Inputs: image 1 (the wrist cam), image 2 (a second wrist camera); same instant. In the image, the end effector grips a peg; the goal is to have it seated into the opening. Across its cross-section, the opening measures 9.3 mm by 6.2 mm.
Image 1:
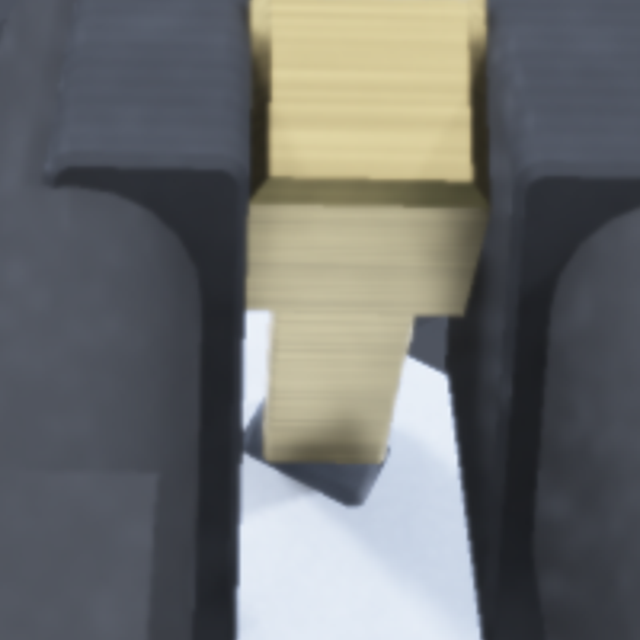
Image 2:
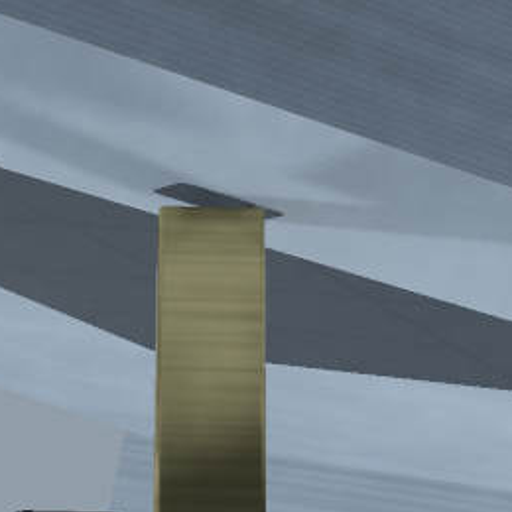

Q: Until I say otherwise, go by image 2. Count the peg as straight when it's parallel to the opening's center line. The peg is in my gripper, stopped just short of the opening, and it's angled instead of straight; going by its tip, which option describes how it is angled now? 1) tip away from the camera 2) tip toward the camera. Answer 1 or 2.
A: 1
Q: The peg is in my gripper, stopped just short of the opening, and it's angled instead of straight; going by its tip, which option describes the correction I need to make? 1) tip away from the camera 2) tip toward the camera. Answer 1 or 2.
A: 2
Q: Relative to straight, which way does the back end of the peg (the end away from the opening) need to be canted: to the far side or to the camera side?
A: Far side
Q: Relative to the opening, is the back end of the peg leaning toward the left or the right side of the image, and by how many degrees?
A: Toward the right side, 10 degrees
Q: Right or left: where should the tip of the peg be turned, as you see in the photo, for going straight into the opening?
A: right
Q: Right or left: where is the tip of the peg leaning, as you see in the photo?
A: left
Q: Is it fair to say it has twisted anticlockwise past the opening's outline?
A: Yes
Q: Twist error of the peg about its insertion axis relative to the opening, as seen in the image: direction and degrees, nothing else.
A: counterclockwise 26°
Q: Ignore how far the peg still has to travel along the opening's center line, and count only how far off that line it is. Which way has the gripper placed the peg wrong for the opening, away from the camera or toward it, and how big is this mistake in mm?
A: Away from the camera, 1 mm.
